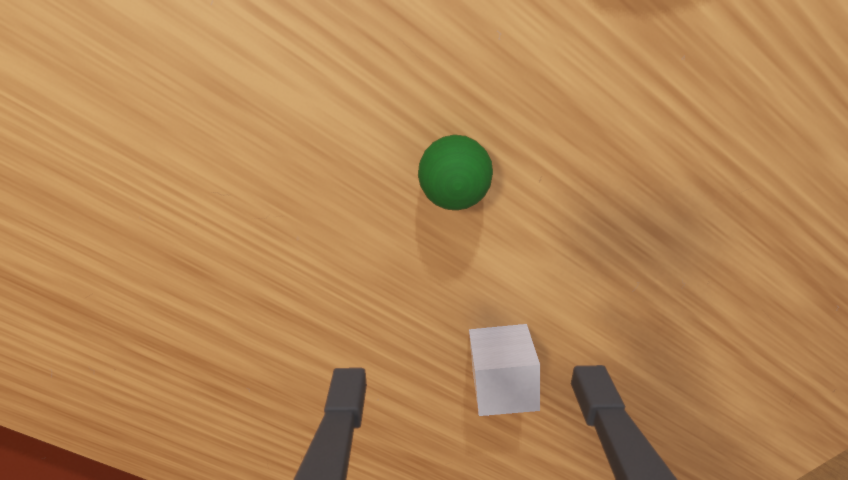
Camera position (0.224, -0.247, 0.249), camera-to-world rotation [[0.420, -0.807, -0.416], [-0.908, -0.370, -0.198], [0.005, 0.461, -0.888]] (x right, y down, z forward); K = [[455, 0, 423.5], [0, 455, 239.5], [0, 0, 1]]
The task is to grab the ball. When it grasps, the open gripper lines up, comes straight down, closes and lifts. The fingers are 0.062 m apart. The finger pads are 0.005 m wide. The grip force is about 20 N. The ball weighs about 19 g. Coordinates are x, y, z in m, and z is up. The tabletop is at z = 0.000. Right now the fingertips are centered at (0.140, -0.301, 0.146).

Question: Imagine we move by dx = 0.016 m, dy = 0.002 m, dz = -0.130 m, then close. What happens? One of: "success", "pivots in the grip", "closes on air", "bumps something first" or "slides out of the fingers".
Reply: success

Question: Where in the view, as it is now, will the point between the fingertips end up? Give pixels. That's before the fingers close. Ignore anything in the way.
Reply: (456, 180)
